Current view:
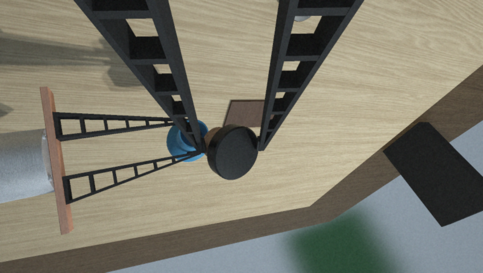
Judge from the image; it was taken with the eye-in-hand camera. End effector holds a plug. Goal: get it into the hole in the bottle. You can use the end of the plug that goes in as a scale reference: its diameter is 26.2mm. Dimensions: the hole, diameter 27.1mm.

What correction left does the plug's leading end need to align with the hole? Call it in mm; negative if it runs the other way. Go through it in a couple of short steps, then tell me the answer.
Leading end at (216, 143), hole at (194, 133)
Gap along the axis ≈ 69.4 mm
Pushed straight in, it lands at (200, 153)
Its miss has a component of 7.1 px right
Scale that way ≈ 1.0 px/mm
Offset = 7.1 / 1.0 = 7.1 mm
So: 7.1
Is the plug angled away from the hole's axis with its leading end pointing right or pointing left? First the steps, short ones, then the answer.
Leading end at (216, 143)
20 mm back along its center line: (232, 151)
If it were straight, that would be at (223, 138)
The difference has a component of 10.4 px right
At about 1.46 px/mm, that's 10.4 / 1.46 = 7.1 mm
Its rear end leans asin(7.1 / 20) = 21° that way, so its leading end points left
So: left
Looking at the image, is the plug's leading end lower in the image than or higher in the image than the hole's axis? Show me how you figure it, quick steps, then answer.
Leading end at (216, 143), hole at (194, 133)
Gap along the axis ≈ 69.4 mm
Pushed straight in, it lands at (200, 153)
Its miss has a component of 19.1 px down in the image
Scale that way ≈ 0.99 px/mm
Offset = 19.1 / 0.99 = 19.3 mm
So: lower
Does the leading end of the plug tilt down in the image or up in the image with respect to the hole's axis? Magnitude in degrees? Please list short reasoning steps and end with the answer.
Leading end at (216, 143)
20 mm back along its center line: (232, 151)
If it were straight, that would be at (223, 138)
The difference has a component of 11.5 px down in the image
At about 1.5 px/mm, that's 11.5 / 1.5 = 7.7 mm
Its rear end leans asin(7.7 / 20) = 23° that way, so its leading end points up in the image
So: up, 23°
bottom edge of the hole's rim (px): (193, 146)
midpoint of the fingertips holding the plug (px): (231, 149)
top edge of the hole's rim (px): (194, 120)
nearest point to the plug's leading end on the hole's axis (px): (207, 116)
